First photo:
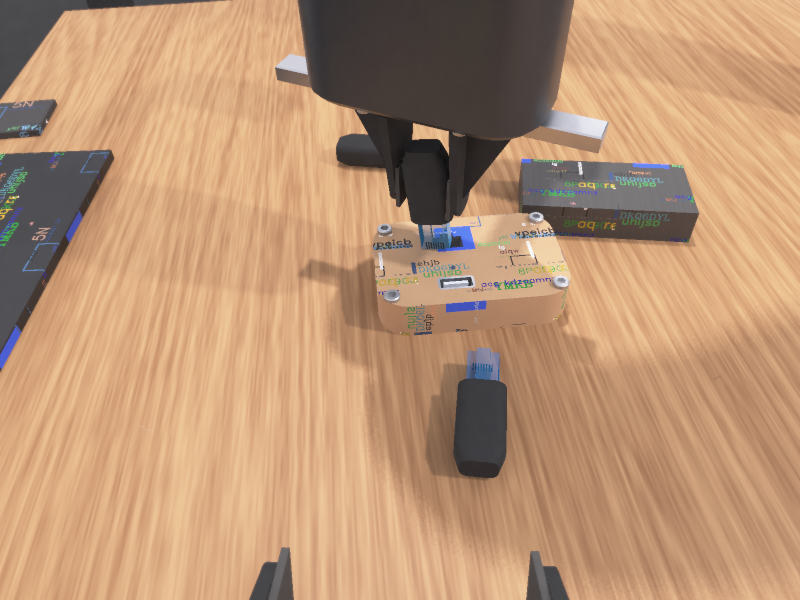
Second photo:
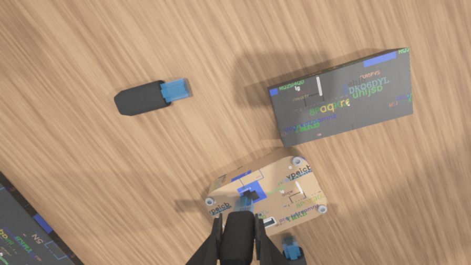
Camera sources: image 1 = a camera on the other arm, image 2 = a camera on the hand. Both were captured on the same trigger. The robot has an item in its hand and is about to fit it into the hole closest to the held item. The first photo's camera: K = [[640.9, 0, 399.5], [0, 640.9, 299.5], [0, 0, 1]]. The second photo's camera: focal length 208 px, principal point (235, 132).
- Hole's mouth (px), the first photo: (447, 242)
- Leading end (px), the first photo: (436, 244)
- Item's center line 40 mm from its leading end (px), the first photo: (425, 161)
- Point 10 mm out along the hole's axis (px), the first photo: (448, 223)
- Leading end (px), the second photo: (244, 203)
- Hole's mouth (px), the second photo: (249, 197)
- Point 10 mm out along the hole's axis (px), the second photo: (249, 207)
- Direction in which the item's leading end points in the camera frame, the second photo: [0.16, -0.34, 0.93]
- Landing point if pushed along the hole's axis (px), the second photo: (244, 202)
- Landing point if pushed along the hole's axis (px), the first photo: (436, 246)
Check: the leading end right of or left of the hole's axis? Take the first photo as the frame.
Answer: Left
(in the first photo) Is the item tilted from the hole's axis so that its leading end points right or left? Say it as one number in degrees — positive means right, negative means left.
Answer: 7
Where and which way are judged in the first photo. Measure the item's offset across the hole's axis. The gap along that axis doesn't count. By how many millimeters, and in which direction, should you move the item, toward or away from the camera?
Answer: 3 mm away from the camera
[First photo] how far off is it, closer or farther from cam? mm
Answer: closer, 3 mm
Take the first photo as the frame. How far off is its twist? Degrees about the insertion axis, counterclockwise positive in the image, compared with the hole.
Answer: -16
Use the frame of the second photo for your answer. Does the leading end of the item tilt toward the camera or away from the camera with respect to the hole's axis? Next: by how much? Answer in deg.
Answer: Toward, 2°
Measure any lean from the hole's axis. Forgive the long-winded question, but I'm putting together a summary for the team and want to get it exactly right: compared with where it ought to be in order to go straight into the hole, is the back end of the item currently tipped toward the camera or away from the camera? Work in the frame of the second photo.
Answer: Away
